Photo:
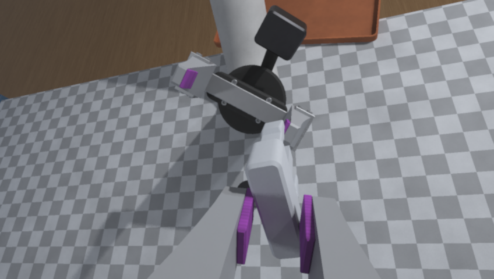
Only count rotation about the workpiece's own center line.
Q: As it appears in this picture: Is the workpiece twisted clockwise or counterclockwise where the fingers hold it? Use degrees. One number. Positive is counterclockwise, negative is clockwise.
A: 18
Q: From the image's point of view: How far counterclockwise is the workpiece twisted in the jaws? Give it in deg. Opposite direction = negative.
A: 18
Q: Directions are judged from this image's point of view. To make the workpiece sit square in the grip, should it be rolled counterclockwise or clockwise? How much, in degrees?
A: 18° clockwise
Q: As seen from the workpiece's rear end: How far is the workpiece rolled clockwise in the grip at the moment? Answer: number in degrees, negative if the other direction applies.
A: -18
